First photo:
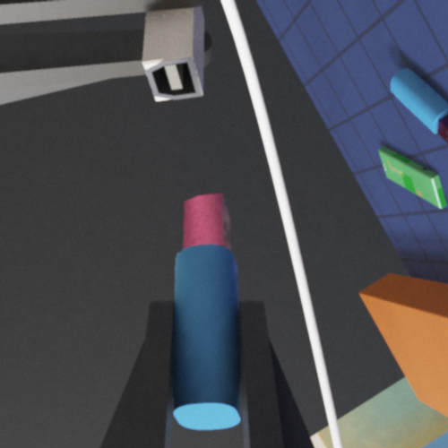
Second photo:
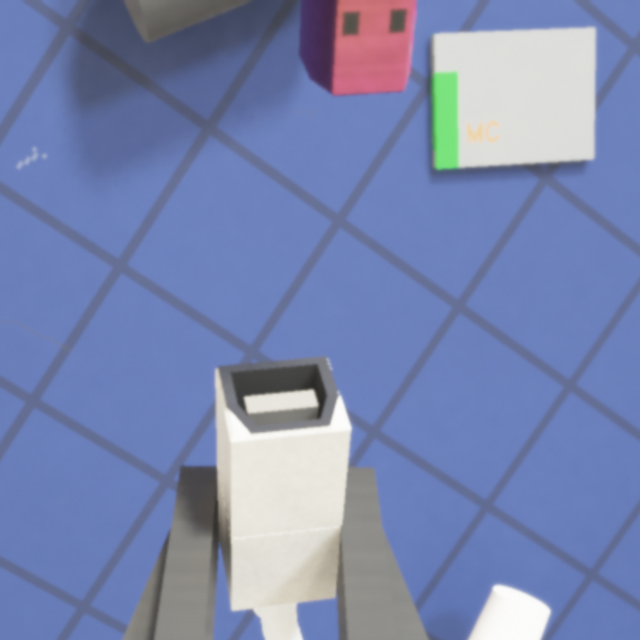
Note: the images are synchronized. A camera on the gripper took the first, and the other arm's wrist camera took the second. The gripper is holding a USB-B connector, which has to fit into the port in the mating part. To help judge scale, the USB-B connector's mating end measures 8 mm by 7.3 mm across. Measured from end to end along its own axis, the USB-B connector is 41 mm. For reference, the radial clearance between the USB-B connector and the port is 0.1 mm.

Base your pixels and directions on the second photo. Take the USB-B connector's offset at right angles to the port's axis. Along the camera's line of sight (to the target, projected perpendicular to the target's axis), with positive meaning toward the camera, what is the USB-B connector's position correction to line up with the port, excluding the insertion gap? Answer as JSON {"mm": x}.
{"mm": 7.0}

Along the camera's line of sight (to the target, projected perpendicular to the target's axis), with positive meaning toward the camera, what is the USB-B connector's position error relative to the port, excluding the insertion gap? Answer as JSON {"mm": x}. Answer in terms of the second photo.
{"mm": -7.0}

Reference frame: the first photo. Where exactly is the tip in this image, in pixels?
[206, 207]

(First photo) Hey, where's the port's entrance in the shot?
[173, 80]

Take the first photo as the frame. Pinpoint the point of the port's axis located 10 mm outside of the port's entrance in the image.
[171, 117]

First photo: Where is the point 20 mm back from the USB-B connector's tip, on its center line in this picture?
[207, 301]

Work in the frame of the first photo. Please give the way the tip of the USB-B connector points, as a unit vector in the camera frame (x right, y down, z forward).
[-0.01, -0.85, 0.53]

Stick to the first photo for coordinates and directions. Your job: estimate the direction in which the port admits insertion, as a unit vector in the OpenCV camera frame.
[0.00, -0.85, 0.53]

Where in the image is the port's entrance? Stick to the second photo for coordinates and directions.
[281, 394]

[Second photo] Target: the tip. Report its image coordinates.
[357, 74]

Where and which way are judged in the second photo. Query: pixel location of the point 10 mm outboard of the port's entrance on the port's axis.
[284, 305]

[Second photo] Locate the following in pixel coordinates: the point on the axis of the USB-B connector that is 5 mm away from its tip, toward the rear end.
[362, 11]

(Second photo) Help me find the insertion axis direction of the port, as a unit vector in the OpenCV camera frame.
[-0.02, 0.74, 0.68]

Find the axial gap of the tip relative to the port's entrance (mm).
27.5

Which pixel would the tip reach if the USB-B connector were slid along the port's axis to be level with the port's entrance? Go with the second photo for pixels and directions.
[336, 349]

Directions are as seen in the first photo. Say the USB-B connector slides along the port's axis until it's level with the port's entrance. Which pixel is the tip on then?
[207, 99]

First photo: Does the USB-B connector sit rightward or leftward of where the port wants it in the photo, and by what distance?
Rightward, 7.0 mm
